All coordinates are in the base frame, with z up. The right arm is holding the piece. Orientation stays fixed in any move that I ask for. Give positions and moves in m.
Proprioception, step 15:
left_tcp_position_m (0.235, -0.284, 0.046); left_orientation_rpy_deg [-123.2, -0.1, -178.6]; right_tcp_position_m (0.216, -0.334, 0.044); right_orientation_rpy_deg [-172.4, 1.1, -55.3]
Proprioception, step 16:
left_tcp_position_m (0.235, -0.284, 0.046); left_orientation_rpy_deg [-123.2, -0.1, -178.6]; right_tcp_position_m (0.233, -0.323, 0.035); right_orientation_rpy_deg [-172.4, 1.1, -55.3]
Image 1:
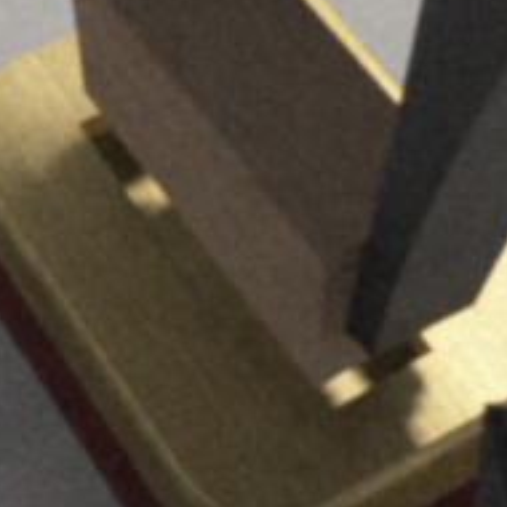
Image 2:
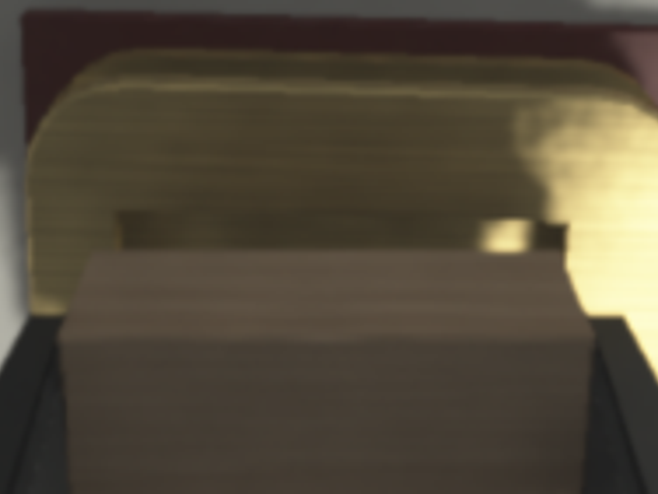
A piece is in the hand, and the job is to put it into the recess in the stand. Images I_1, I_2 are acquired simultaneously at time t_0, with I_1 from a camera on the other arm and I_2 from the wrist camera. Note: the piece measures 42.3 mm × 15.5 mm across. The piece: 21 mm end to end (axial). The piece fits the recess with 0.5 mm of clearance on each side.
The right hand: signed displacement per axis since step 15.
(0.017, 0.011, -0.009)
